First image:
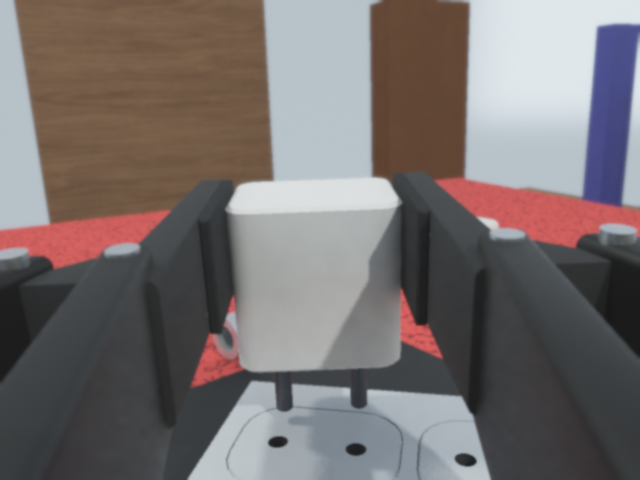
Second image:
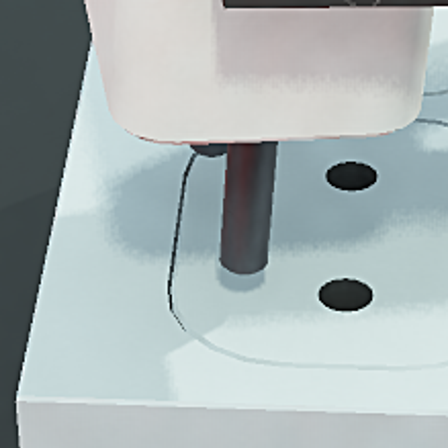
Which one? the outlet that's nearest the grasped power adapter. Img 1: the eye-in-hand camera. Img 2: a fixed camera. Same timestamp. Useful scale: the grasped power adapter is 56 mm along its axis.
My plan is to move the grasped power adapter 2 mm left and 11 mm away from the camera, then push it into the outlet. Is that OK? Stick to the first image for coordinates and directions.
No. That move goes the wrong way. Swing the grasped power adapter's top 4 deg away from the camera, pivoting on its bottom. Turn it 13 deg clockwise, as seen from its top. Move the grasped power adapter 2 mm left and 11 mm toward the camera. Then slide it straight in.
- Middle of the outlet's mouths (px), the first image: (316, 445)
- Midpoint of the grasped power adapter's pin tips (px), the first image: (321, 406)
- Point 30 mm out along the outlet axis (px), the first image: (311, 328)
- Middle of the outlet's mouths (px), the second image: (348, 233)
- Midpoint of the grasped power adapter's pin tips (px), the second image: (226, 204)
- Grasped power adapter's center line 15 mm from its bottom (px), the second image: (236, 62)
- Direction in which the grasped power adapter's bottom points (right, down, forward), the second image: [-0.05, 0.75, 0.66]
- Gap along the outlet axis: 4 mm
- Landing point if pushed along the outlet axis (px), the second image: (226, 235)
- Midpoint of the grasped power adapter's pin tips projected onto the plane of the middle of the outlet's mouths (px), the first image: (322, 418)

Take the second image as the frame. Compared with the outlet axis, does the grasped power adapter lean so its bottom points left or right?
Left

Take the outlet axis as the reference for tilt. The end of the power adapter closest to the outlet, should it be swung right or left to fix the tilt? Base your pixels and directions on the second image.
It should be swung right.
